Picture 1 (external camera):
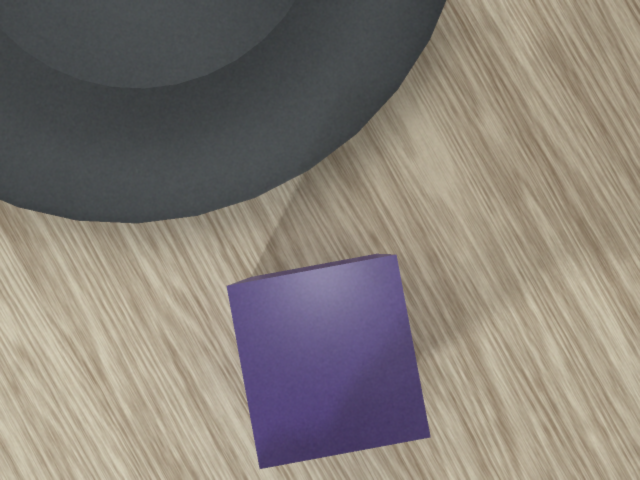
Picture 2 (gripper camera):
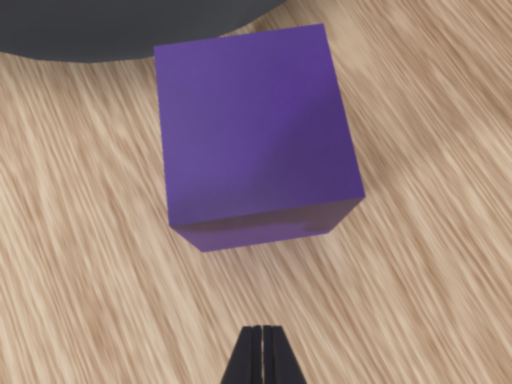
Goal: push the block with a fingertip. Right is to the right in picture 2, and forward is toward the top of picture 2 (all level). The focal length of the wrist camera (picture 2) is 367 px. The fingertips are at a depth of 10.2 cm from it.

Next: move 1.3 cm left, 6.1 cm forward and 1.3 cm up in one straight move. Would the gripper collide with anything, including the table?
Yes.

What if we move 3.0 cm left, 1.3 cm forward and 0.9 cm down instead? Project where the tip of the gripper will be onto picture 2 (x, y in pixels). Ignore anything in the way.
[166, 290]

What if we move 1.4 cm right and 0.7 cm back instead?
[313, 363]

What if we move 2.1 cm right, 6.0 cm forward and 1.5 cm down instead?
[319, 157]
